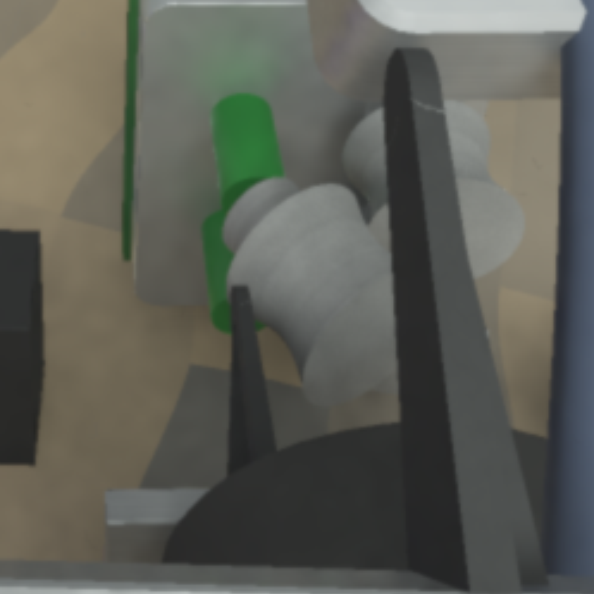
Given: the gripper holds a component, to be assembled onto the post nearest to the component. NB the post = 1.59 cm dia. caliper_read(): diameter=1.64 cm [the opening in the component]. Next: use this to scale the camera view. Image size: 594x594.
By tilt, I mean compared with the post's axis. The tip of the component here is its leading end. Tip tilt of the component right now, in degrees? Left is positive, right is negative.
+29°
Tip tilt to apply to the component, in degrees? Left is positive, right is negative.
-29°
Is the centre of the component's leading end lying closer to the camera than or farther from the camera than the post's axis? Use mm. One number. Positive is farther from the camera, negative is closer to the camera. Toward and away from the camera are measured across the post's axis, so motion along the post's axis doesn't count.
-2.7
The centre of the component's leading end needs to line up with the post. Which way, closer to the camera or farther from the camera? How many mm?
2.7 mm farther
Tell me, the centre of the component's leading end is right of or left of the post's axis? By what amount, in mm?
0.4 mm right
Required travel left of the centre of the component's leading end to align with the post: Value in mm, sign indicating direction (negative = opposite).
0.4
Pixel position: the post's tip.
(255, 201)
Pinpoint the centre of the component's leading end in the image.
(259, 213)
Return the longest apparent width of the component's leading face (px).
91
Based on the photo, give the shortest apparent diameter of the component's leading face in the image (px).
49
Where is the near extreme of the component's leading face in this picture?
(255, 184)
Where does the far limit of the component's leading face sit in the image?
(262, 241)
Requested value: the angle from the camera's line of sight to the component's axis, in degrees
58
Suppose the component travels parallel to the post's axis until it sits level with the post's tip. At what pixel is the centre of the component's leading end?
(255, 193)
